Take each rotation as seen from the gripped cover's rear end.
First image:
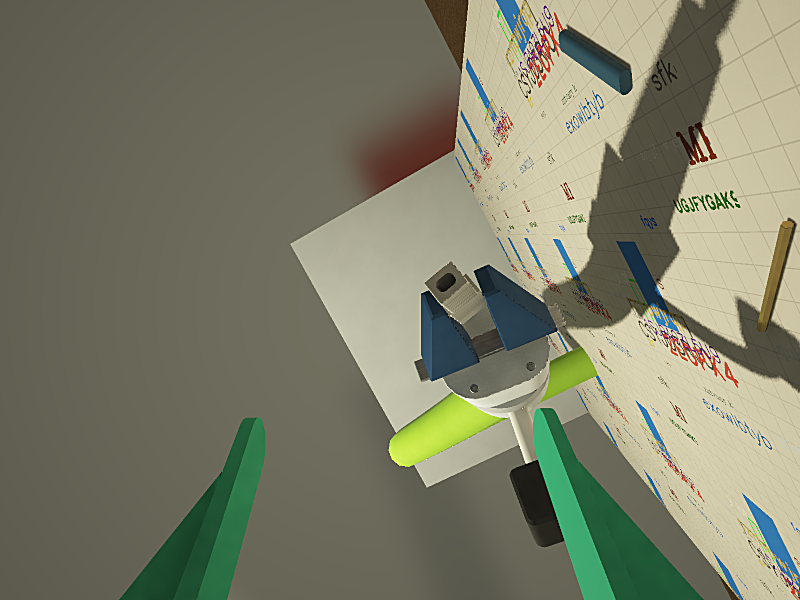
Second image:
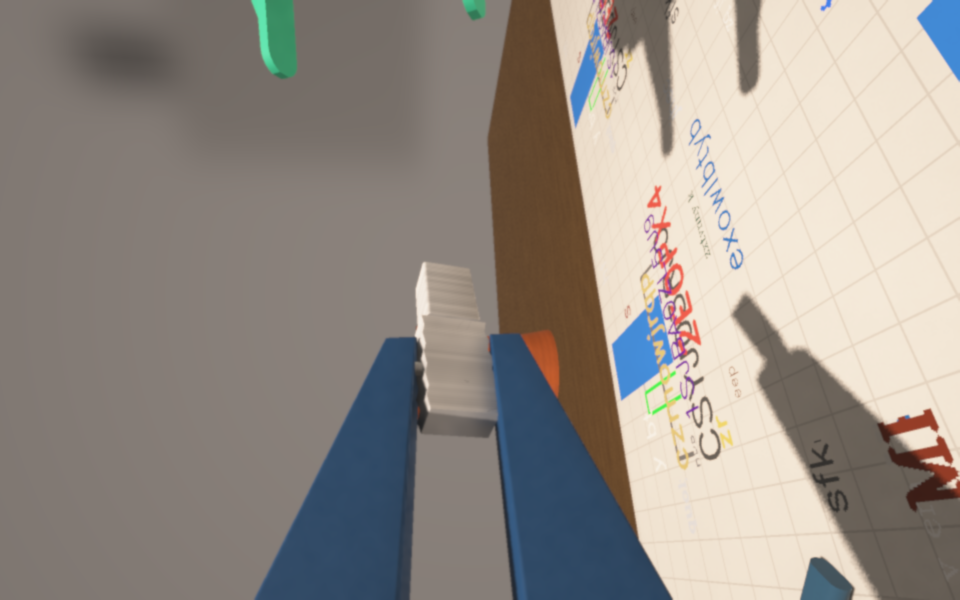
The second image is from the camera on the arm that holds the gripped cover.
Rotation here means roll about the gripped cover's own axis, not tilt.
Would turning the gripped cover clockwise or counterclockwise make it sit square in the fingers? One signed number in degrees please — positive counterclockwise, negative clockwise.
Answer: 16
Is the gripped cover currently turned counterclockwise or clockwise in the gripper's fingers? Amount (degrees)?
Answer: Clockwise, 16°
